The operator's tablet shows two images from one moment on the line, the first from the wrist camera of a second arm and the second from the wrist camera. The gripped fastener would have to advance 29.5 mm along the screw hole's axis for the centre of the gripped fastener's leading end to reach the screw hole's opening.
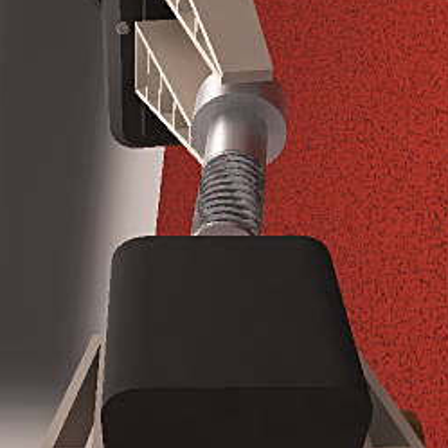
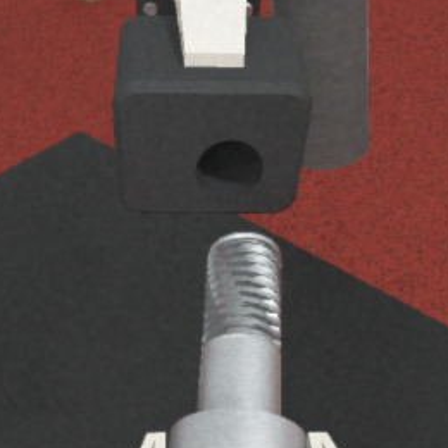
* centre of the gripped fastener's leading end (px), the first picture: (224, 249)
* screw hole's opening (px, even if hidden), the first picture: (233, 344)
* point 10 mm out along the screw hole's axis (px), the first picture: (229, 306)
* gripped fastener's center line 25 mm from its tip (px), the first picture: (233, 178)
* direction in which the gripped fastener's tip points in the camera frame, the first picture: [-0.15, 0.69, -0.71]
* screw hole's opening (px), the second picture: (229, 170)
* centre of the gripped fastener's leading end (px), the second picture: (244, 255)
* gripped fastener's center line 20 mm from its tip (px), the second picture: (241, 332)
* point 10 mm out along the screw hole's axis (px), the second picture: (231, 196)
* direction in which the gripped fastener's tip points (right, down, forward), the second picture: [0.08, -0.85, 0.52]
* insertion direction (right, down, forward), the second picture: [0.01, -0.77, 0.64]
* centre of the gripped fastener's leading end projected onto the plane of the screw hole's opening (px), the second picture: (237, 172)
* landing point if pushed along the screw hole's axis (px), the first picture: (236, 350)

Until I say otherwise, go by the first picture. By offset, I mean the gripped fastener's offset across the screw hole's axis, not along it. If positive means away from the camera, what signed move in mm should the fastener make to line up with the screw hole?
-2 mm

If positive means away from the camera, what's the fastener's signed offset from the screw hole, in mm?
+2 mm

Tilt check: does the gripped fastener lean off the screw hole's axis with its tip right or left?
left

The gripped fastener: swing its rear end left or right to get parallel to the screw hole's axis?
left

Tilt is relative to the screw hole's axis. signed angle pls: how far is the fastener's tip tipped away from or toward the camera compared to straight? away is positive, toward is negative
+3°

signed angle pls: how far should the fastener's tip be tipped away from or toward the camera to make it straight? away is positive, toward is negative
-3°
